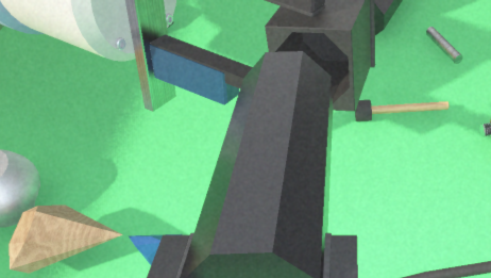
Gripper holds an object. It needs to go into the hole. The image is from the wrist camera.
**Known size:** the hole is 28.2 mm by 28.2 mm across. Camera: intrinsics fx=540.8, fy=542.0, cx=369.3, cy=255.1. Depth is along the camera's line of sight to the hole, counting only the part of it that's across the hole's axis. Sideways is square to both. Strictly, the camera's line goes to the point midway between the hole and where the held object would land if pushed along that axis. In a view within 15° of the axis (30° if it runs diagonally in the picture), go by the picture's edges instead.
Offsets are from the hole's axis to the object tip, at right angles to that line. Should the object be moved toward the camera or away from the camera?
away from the camera

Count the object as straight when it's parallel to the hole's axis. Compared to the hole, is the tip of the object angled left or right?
Left.

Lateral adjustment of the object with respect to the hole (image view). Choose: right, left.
Right
